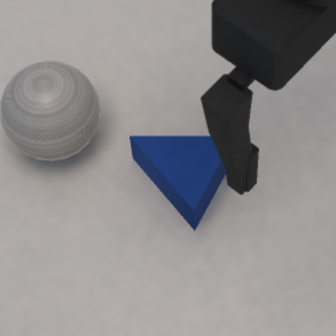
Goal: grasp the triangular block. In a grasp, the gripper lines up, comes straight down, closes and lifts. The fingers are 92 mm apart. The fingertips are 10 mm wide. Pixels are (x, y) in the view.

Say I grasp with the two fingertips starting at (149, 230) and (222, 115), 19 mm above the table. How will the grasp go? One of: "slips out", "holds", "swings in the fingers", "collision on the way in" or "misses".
holds
